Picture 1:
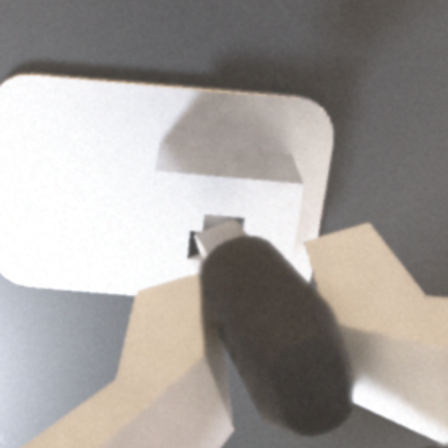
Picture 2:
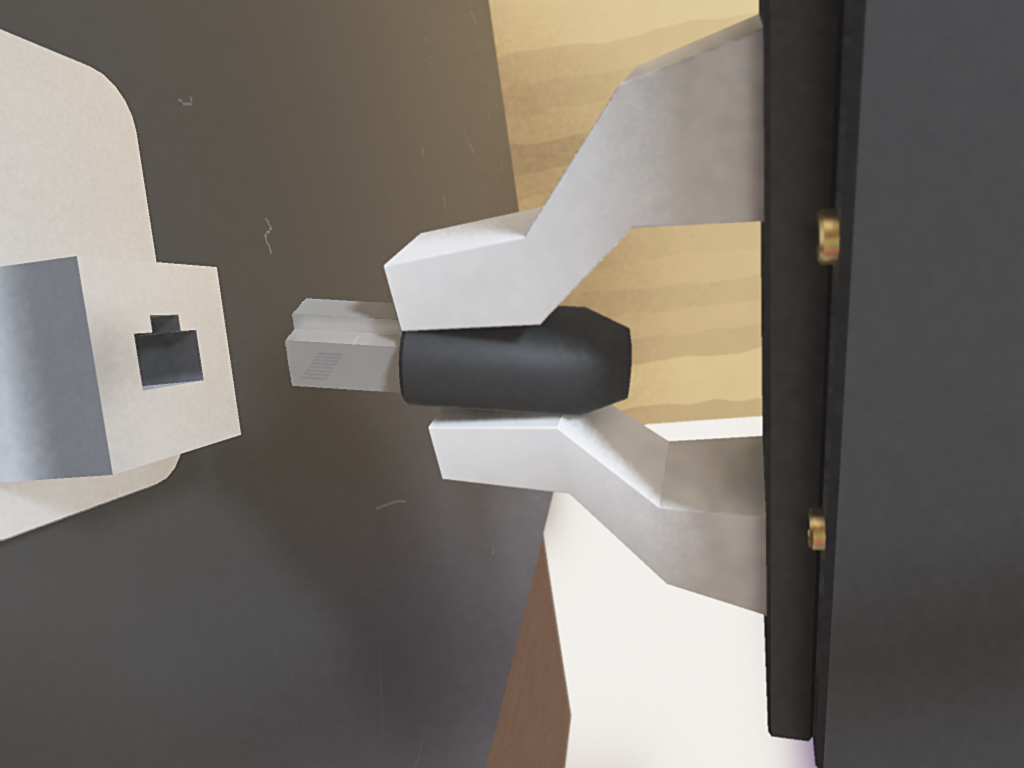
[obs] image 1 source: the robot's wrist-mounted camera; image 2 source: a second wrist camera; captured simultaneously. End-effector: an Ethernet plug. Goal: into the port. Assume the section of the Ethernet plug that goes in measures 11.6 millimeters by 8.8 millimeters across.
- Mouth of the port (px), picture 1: (220,247)
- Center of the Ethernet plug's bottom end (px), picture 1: (225,260)
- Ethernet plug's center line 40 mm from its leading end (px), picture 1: (302,373)
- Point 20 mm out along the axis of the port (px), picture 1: (224,299)
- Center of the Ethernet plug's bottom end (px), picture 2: (303,343)
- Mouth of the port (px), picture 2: (171,358)
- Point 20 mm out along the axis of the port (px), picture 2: (309,344)
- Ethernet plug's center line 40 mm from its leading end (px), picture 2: (600,361)
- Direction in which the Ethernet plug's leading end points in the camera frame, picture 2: [-1.00, -0.06, 0.06]
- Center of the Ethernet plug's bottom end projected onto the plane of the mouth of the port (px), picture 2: (194,354)
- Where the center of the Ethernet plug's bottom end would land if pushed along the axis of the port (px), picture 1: (222,221)
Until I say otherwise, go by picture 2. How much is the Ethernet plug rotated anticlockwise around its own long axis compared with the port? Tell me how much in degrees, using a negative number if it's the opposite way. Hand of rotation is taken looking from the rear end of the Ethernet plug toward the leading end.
23
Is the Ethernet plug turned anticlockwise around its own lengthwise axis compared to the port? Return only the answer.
Yes
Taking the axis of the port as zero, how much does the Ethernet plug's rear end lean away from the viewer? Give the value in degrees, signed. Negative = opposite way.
7
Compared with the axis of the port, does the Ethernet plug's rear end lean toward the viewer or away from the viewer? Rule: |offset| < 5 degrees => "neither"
Away
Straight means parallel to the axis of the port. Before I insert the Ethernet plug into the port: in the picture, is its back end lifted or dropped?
Dropped
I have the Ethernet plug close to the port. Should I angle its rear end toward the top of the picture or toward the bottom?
Top
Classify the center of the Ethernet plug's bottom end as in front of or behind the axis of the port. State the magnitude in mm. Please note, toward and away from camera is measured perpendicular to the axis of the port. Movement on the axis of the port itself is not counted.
Behind, 5.0 mm
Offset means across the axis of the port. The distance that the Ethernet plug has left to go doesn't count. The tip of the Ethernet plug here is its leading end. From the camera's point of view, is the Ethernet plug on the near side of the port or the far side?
The far side.
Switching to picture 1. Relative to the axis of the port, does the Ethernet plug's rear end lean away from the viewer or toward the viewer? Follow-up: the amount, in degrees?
Toward, 5 degrees
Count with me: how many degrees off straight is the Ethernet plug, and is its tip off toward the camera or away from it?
5 degrees, away from the camera.
